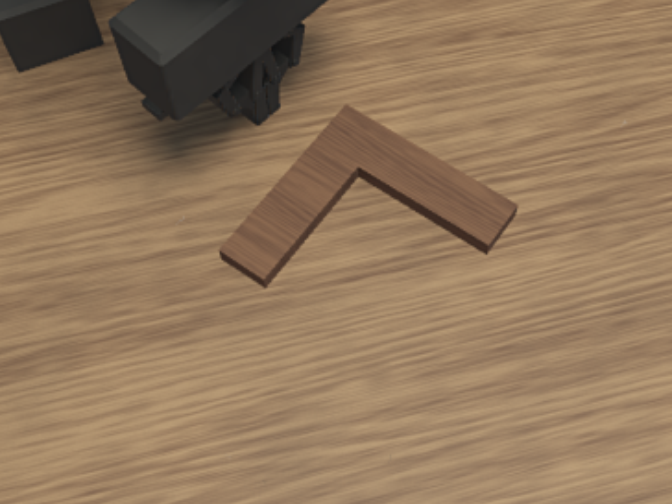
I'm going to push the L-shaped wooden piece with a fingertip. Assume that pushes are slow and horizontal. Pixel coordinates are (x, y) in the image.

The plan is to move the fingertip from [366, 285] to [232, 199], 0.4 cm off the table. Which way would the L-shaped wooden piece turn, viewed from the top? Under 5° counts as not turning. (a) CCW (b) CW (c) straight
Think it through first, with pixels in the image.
In the image, it goes mostly left.
The center of mass is at [362, 191].
The push's line passes below the center of mass.
Pushing left, below the center of mass, turns it clockwise.
Answer: b
